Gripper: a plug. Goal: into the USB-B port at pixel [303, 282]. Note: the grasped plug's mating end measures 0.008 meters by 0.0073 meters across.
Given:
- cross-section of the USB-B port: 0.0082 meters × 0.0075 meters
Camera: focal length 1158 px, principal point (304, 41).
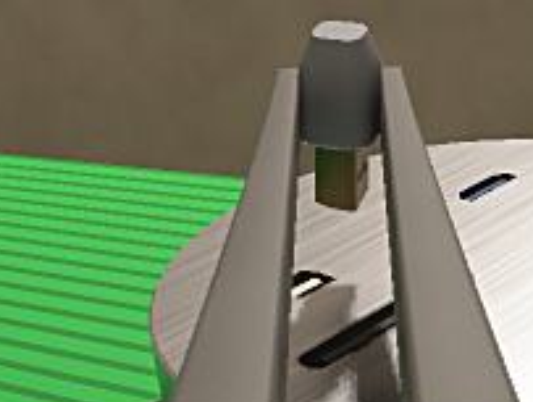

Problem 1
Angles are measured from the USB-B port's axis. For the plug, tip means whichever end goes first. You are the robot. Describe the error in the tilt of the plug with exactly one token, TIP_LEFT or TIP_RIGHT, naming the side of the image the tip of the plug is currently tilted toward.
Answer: TIP_LEFT
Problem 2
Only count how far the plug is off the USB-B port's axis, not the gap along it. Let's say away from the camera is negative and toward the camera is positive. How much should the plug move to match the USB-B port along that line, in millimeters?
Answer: +4.5 mm
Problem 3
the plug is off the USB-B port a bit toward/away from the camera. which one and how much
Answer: away, 4.5 mm
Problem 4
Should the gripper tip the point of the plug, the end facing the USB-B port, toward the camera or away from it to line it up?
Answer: Toward the camera
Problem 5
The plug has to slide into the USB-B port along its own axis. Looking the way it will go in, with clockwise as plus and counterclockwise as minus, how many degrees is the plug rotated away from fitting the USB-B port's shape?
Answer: -29°
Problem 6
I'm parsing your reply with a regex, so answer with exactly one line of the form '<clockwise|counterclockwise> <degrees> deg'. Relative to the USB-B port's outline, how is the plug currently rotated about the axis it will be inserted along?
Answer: counterclockwise 29 deg
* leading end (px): (341, 198)
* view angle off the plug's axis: 60°
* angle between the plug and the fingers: 90°
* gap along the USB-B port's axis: 12.2 mm
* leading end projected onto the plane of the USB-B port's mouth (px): (350, 264)
